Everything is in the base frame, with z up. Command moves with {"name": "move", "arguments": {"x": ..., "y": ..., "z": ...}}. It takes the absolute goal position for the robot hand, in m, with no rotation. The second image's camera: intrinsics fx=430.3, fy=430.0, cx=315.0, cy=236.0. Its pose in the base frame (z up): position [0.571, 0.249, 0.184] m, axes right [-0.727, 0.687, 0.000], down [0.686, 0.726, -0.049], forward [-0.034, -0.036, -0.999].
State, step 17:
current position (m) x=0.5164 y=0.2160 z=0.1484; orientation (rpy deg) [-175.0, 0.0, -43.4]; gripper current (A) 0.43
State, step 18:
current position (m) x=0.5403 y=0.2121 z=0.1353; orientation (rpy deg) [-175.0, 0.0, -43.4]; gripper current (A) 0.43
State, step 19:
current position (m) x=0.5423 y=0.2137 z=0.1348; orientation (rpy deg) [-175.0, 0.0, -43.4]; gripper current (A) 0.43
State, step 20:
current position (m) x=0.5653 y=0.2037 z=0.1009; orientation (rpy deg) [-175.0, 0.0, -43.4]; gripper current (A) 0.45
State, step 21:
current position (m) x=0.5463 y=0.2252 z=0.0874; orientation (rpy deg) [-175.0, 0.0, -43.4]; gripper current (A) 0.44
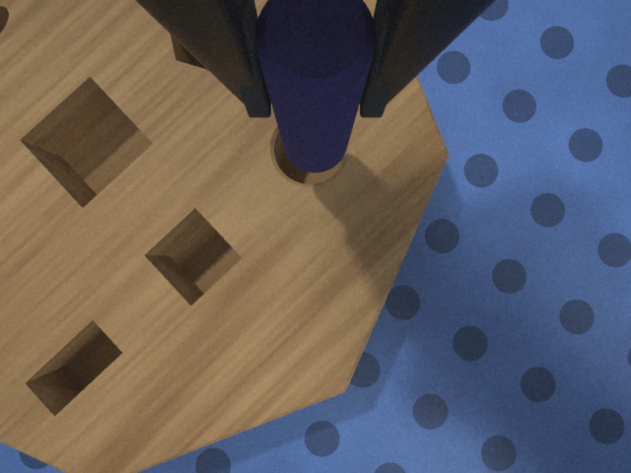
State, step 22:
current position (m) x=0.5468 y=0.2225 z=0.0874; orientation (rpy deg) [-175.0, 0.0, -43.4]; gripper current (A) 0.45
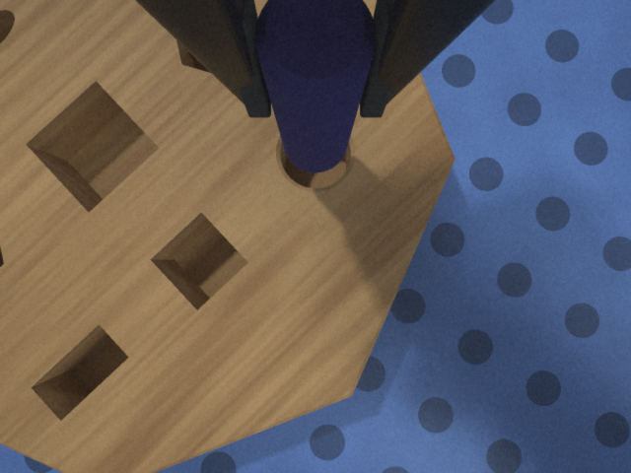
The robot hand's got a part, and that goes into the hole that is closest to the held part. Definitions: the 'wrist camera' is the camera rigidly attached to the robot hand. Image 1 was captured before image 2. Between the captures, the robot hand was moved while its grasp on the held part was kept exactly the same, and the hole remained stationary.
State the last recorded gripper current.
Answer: 0.45 A

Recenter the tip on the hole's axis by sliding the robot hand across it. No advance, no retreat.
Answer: {"name": "move", "arguments": {"x": 0.5459, "y": 0.2216, "z": 0.0874}}

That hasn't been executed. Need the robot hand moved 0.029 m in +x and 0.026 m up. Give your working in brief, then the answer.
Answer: Now at x=0.5468 y=0.2225 z=0.0874
Move by x=0.0290 y=0.0000 z=0.0260
x: 0.5468 + 0.0290 = 0.5758
y: 0.2225 + 0.0000 = 0.2225
z: 0.0874 + 0.0260 = 0.1134
Final answer: {"name": "move", "arguments": {"x": 0.5758, "y": 0.2225, "z": 0.1134}}

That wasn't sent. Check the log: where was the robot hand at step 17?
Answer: x=0.5164 y=0.2160 z=0.1484

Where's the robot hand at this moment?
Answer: x=0.5468 y=0.2225 z=0.0874
